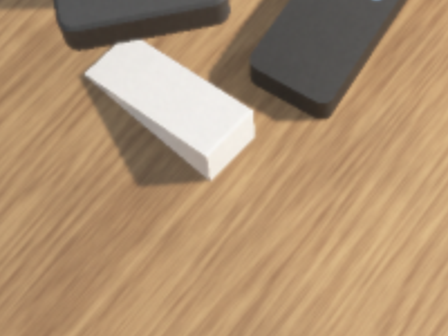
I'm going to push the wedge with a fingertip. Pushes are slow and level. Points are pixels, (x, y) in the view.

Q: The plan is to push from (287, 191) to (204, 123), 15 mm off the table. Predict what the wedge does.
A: It slides along with almost no turn.

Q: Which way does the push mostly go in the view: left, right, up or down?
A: left
